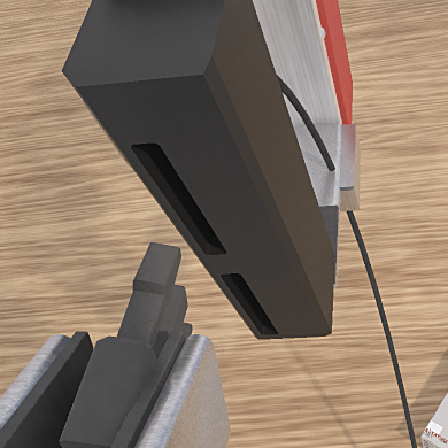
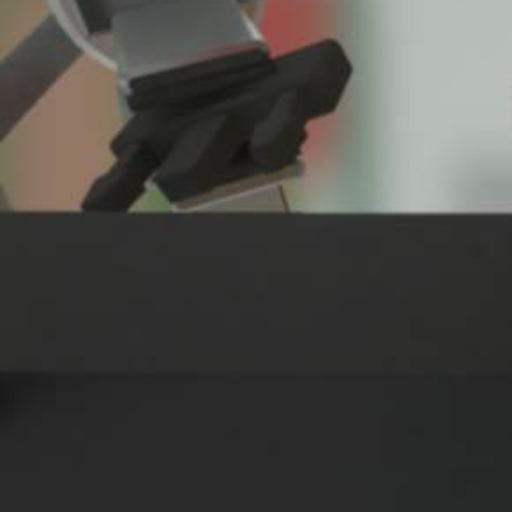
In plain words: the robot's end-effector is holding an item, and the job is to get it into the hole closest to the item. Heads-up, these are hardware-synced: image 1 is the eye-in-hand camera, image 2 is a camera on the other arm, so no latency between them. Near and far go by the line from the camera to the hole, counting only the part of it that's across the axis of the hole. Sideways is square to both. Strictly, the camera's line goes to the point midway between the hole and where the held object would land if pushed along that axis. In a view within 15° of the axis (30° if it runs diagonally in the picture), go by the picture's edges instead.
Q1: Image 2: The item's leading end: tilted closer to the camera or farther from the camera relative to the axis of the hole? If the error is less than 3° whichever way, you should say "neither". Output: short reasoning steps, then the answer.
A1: Leading end at (181, 186)
30 mm back along its center line: (241, 96)
If it were straight, that would be at (247, 108)
The difference has a component of 5.6 px closer to the camera
At about 4.79 px/mm, that's 5.6 / 4.79 = 1.2 mm
Its rear end leans asin(1.2 / 30) = 2° that way, so its leading end points farther from the camera
So: neither

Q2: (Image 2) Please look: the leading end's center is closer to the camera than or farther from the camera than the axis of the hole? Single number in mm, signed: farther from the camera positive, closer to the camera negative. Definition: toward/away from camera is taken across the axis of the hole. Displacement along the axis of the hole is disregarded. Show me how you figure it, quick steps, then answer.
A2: Leading end at (181, 186), hole at (122, 249)
Gap along the axis ≈ 21.8 mm
Pushed straight in, it lands at (112, 267)
Its miss has a component of 20.2 px farther from the camera
Scale that way ≈ 6.09 px/mm
Offset = 20.2 / 6.09 = 3.3 mm
So: 3.3

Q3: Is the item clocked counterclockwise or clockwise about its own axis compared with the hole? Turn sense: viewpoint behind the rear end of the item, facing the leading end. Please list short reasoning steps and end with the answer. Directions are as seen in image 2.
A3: Across its leading end, its midline runs from (171, 173) to (190, 199)
Matched to the hole, that would run from (176, 173) to (185, 200)
So it's rolled about 19° clockwise
So: clockwise

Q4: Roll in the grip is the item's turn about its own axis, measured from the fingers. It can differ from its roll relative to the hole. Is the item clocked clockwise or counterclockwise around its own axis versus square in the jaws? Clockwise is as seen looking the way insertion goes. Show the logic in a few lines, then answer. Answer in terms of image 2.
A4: Across its leading end, its midline runs from (171, 173) to (190, 199)
Square in the fingers, that would run from (174, 173) to (187, 200)
So it's rolled about 13° clockwise
So: clockwise

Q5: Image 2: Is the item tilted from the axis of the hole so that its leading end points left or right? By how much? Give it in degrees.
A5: right, 4°

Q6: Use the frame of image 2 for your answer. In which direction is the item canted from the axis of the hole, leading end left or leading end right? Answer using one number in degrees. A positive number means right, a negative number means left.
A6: 4

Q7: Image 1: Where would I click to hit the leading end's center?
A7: (174, 292)

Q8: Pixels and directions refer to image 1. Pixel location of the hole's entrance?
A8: (185, 206)

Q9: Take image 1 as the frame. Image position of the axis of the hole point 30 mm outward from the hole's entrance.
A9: (156, 337)

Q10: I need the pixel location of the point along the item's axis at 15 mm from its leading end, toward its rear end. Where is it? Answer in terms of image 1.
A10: (150, 367)

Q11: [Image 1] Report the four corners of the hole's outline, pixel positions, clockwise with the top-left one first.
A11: (128, 144), (157, 142), (228, 254), (205, 255)

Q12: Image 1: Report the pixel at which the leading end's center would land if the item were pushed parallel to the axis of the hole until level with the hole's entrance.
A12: (193, 200)

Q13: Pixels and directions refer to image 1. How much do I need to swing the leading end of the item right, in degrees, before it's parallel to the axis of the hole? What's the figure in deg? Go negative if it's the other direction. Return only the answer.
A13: -5
